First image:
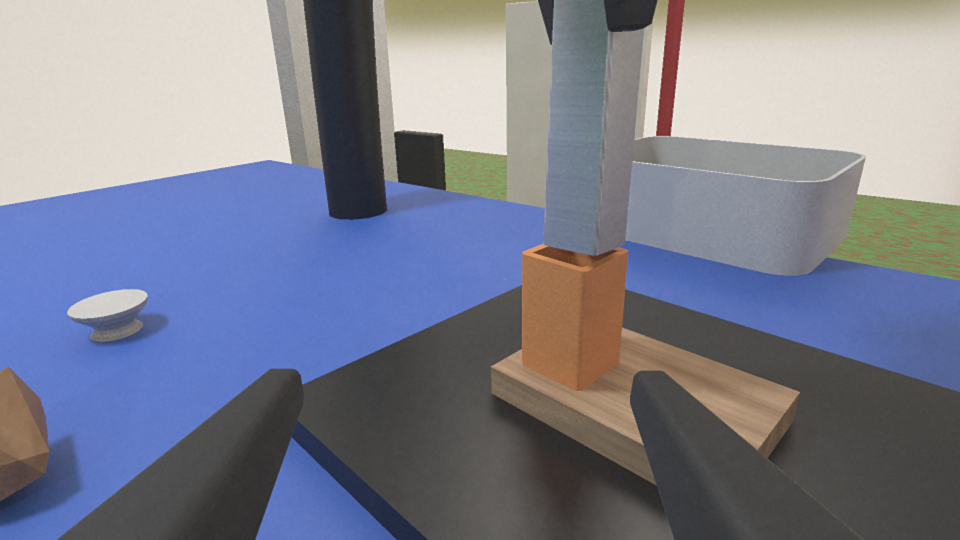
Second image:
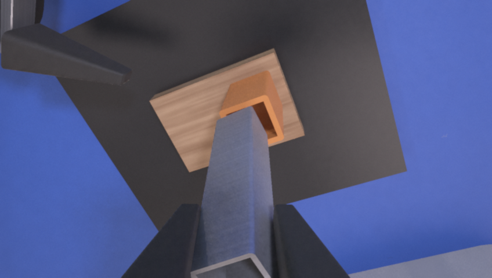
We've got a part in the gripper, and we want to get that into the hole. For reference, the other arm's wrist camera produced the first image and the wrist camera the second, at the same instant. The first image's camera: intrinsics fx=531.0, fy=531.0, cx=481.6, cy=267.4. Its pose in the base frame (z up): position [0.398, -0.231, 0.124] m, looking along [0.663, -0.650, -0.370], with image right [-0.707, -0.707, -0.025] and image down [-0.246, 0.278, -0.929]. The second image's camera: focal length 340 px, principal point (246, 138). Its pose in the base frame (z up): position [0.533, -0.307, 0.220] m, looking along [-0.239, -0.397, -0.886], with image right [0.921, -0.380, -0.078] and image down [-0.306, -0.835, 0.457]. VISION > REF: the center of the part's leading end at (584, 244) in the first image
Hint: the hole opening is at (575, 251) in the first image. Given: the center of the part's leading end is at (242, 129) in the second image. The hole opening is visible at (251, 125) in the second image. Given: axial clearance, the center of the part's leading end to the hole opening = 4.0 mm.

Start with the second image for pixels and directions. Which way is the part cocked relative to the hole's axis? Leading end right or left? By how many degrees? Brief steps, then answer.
Leading end at (242, 129)
50 mm back along its center line: (239, 193)
If it were straight, that would be at (230, 186)
The difference has a component of 10.4 px right
At about 2.65 px/mm, that's 10.4 / 2.65 = 3.9 mm
Its tail end leans asin(3.9 / 50) = 4° that way, so its leading end points left
Answer: left, 4°
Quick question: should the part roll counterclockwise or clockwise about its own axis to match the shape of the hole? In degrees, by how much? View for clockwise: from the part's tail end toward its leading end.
clockwise, 3°
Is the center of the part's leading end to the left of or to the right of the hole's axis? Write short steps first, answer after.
Leading end at (242, 129), hole at (251, 125)
Gap along the axis ≈ 4.0 mm
Pushed straight in, it lands at (242, 125)
Its miss has a component of 8.9 px left
Scale that way ≈ 1.94 px/mm
Offset = 8.9 / 1.94 = 4.6 mm
Answer: left
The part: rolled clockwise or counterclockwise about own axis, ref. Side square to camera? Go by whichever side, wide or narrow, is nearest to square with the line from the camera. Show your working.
Across its leading end, its midline runs from (224, 136) to (260, 121)
Square to the camera, that would run from (222, 128) to (261, 129)
So it's rolled about 28° counterclockwise
Answer: counterclockwise
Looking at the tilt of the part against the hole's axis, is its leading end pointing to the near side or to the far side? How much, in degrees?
near side, 3°
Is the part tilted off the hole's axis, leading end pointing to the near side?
yes
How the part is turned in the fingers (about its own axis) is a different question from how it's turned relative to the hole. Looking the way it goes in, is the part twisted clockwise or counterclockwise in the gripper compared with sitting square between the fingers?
It's twisted counterclockwise in the gripper.
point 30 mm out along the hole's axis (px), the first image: (578, 162)
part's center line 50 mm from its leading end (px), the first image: (594, 83)
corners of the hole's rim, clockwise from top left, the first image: (531, 252), (568, 237), (618, 250), (582, 267)
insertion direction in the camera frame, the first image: [0.02, 0.93, 0.37]
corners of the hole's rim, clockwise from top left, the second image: (225, 114), (263, 101), (277, 136), (241, 148)
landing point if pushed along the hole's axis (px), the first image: (583, 255)
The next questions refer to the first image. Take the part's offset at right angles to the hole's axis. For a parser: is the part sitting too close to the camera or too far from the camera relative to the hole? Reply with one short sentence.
It is too close to the camera.
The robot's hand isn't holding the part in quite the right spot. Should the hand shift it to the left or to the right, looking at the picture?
It should shift it to the left.
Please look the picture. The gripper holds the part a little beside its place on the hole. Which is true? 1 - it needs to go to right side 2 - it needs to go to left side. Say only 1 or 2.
2
